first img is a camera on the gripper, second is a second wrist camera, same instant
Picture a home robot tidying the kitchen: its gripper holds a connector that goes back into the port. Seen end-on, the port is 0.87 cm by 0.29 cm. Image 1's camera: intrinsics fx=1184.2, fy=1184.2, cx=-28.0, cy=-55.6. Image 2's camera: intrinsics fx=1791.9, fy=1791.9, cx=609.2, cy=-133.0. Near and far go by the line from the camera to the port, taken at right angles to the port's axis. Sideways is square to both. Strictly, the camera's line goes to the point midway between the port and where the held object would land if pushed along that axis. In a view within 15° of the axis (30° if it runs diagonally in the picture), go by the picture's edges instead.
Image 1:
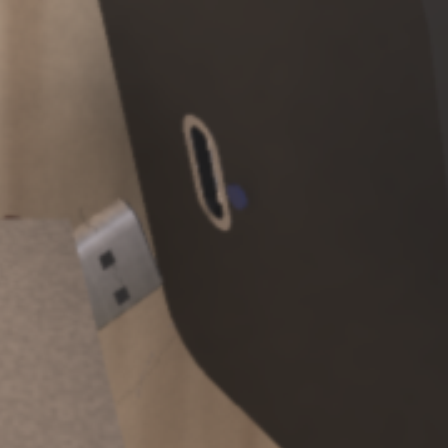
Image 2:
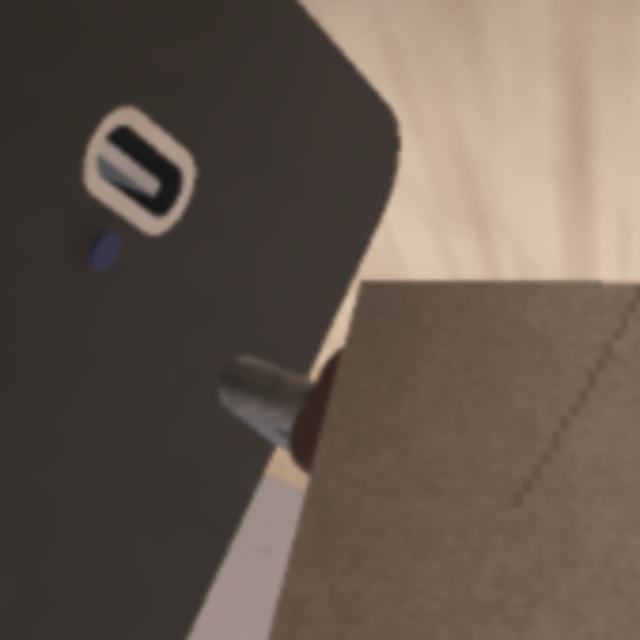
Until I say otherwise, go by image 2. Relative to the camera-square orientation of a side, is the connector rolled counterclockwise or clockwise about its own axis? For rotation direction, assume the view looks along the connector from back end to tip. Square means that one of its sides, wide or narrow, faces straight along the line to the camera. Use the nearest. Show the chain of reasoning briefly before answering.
Across its tip, its midline runs from (250, 426) to (275, 379)
Square to the camera, that would run from (252, 427) to (273, 378)
So it's rolled about 10° clockwise
=> Clockwise
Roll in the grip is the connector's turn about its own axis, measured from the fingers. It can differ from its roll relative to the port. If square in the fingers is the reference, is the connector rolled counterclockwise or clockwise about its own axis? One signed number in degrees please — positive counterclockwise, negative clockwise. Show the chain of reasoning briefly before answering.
Across its tip, its midline runs from (250, 426) to (275, 379)
Square in the fingers, that would run from (246, 422) to (279, 383)
So it's rolled about 19° counterclockwise
=> 19
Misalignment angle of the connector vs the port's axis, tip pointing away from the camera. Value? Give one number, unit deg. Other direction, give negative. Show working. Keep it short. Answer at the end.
Tip at (263, 402)
10 mm back along its center line: (426, 468)
If it were straight, that would be at (439, 475)
The difference has a component of 12.8 px toward the camera
At about 7.95 px/mm, that's 12.8 / 7.95 = 1.6 mm
Its back end leans asin(1.6 / 10) = 9° that way, so its tip points away from the camera
=> 9
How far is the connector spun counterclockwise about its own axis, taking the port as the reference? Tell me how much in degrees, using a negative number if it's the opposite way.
-5
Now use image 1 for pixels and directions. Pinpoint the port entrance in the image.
(207, 172)
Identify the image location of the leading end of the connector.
(142, 241)
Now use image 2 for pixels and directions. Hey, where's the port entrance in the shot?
(141, 172)
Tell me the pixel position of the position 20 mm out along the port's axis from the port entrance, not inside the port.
(481, 295)
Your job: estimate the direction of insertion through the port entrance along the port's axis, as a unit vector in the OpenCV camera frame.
[-0.90, -0.23, 0.38]
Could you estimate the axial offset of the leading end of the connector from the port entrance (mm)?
10.4 mm
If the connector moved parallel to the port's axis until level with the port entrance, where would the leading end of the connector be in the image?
(94, 333)
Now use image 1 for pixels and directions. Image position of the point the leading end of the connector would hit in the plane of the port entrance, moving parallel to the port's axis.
(262, 181)
